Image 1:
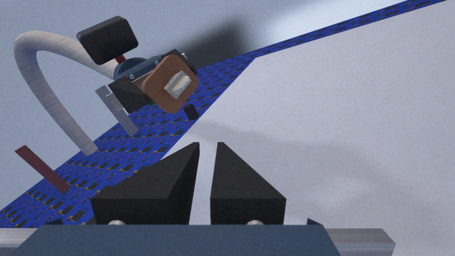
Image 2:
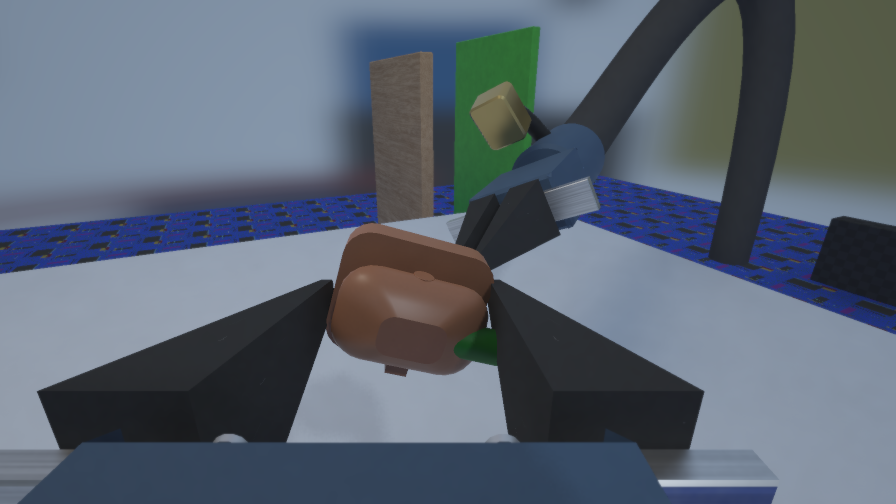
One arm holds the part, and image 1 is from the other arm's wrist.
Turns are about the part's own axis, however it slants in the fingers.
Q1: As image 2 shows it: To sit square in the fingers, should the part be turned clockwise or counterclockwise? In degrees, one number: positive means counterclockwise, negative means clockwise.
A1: +17
